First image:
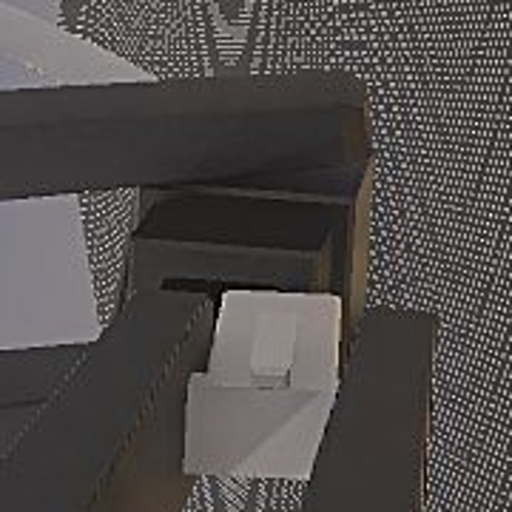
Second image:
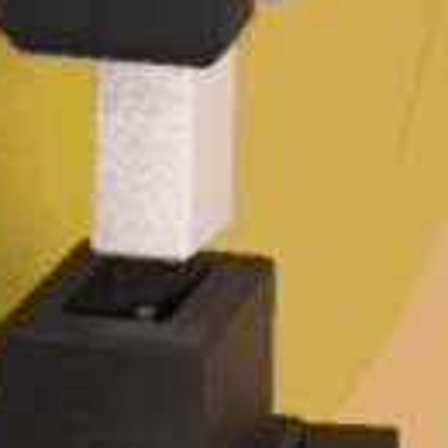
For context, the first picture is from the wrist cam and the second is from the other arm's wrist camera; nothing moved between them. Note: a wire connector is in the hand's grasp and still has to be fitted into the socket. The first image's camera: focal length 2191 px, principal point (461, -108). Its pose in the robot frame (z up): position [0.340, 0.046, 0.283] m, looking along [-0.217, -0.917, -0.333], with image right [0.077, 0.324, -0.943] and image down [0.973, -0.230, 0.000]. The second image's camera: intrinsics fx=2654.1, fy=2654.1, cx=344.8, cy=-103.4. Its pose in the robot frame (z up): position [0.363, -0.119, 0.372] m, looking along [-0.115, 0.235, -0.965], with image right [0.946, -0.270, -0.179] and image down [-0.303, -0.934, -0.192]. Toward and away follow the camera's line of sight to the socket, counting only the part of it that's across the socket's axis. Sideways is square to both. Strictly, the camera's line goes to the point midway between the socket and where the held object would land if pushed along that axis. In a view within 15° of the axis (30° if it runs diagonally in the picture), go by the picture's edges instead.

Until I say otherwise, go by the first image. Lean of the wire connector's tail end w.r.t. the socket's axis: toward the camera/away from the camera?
toward
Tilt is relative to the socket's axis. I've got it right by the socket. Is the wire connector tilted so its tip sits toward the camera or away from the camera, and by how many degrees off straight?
Tip away from the camera, 2.6°
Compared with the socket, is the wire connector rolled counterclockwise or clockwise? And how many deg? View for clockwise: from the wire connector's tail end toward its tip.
0.0°
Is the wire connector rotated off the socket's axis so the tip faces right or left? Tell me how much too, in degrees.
left, 4.5°
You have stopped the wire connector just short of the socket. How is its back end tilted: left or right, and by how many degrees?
Right, 4.5°
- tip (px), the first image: (281, 326)
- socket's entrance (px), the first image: (220, 318)
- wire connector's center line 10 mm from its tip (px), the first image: (274, 377)
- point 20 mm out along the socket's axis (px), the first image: (165, 427)
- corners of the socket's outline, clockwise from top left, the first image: (161, 276), (282, 285), (278, 360), (158, 350)
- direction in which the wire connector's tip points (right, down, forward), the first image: [-0.04, -0.13, 0.99]
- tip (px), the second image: (162, 239)
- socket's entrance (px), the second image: (137, 288)
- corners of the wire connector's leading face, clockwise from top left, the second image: (87, 254), (137, 216), (232, 224), (188, 262)
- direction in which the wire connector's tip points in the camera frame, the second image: [-0.03, 0.99, 0.12]
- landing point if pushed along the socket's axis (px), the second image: (161, 258)
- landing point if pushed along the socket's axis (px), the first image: (283, 321)
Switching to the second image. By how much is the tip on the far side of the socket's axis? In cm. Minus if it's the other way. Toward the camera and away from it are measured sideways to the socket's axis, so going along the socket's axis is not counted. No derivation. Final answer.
0.4
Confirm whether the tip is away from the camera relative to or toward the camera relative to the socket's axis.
away
